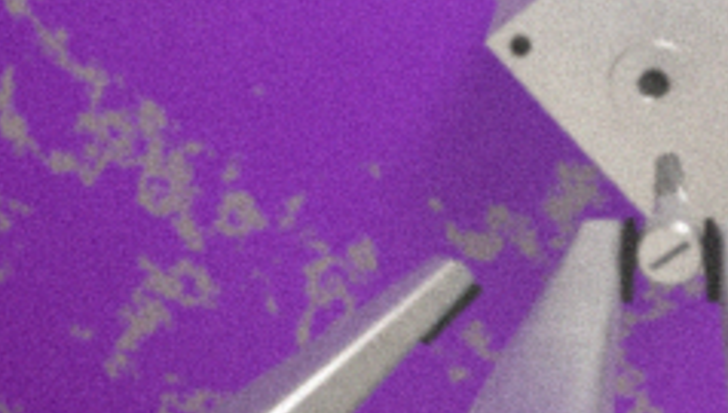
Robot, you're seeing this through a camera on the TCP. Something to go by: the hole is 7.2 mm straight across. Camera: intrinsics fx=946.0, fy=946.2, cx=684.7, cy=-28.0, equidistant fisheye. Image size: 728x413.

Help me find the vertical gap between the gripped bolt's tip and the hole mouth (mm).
24.0 mm
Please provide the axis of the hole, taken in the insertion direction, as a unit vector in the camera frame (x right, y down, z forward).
[-0.11, -0.22, 0.97]
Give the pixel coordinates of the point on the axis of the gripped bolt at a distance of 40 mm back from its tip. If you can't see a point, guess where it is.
(669, 255)
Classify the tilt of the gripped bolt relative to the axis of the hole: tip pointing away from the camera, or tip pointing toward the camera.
Away
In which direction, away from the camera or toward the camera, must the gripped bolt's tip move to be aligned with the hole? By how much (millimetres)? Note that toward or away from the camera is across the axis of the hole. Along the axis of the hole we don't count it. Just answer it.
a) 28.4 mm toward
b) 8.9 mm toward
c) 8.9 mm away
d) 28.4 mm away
b
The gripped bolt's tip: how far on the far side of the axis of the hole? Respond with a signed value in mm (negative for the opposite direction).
8.9
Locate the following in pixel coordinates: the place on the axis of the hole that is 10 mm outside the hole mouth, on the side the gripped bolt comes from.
(657, 100)
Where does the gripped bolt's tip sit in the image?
(668, 165)
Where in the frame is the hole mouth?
(653, 84)
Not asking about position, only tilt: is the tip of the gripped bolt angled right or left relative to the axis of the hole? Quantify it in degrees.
Right, 4°
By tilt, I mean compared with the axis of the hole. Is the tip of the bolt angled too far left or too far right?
Too far right
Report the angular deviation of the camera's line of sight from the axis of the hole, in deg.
20°
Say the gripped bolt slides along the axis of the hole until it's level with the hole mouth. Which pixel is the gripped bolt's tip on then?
(659, 121)
